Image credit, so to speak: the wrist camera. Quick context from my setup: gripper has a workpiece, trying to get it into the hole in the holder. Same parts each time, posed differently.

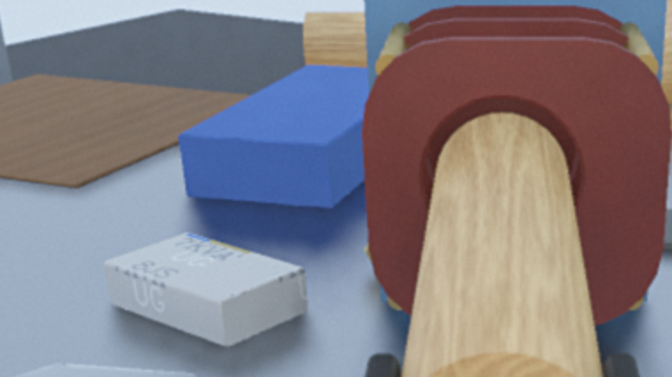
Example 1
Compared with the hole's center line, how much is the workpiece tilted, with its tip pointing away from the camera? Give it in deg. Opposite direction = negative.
0

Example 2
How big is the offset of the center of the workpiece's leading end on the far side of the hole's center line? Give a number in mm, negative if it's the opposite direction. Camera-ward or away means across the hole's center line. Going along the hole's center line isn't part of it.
0.0

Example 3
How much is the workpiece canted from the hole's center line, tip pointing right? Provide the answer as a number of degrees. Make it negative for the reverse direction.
0

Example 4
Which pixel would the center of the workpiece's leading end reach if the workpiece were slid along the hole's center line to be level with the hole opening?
(502, 179)

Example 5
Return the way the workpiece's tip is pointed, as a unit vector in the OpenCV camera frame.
[0.00, -0.49, 0.87]

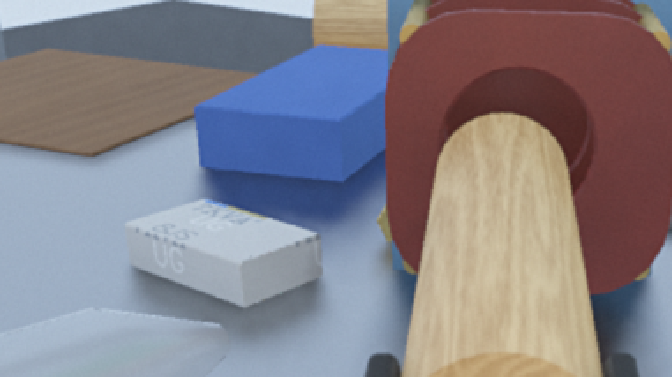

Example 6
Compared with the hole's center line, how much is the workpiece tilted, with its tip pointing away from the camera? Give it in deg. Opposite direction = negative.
0

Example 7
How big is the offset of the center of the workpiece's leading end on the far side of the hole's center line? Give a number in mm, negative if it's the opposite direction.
2.7

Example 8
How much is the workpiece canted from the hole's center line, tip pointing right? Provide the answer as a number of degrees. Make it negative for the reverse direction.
0

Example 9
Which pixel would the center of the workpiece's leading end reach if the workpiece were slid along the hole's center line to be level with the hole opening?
(502, 162)

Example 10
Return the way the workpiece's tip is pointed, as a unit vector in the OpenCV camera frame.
[0.00, -0.49, 0.87]

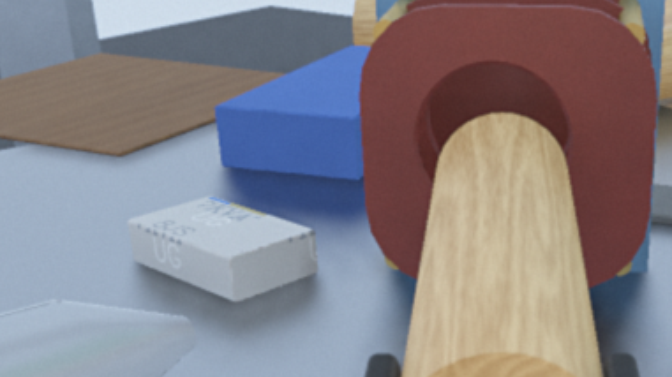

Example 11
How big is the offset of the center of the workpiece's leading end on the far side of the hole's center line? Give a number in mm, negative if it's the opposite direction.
3.0

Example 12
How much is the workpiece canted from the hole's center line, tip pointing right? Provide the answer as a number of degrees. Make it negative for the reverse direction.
-4

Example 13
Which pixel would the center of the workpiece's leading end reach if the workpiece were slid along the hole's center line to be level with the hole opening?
(506, 162)

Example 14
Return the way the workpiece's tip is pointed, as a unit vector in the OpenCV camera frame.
[0.00, -0.49, 0.87]

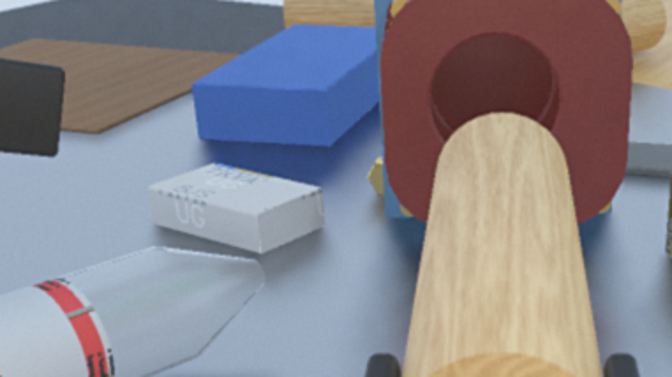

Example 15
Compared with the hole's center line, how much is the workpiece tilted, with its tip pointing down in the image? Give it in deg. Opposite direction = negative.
1

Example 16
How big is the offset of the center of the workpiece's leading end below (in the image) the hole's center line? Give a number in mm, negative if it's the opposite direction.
0.0

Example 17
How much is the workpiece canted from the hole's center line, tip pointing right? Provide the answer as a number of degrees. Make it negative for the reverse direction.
3

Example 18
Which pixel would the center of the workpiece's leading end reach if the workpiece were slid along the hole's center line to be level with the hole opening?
(488, 102)

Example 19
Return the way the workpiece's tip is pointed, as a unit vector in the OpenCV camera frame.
[0.00, -0.49, 0.87]
